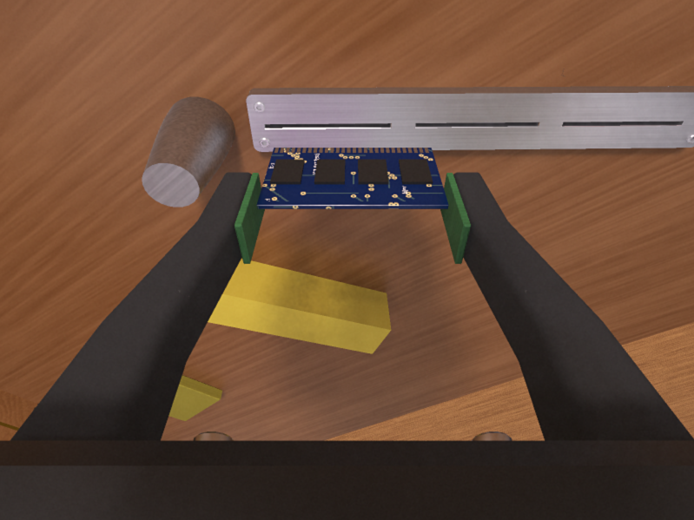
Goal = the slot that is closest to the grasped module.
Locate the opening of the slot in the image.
(328, 126)
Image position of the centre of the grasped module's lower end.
(352, 149)
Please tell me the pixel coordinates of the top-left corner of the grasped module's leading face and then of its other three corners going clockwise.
(276, 147), (428, 147), (428, 150), (276, 150)
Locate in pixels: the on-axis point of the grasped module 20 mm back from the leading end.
(352, 180)
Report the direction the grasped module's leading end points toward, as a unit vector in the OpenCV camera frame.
[0.00, -0.62, 0.78]
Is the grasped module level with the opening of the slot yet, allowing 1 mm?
No
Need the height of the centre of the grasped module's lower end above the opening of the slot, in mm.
39.7
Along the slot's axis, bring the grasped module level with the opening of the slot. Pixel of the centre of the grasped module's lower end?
(349, 102)
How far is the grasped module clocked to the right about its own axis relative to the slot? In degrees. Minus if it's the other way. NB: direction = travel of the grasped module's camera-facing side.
-0.5
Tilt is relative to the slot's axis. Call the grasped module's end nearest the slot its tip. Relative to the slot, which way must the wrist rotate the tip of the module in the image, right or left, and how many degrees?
Left, 2.0 degrees
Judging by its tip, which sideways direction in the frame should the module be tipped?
Left
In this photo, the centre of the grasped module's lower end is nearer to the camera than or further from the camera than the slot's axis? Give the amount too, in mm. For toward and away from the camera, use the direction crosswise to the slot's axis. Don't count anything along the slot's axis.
11.6 mm nearer
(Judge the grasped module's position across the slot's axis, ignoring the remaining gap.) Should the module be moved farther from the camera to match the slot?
Yes
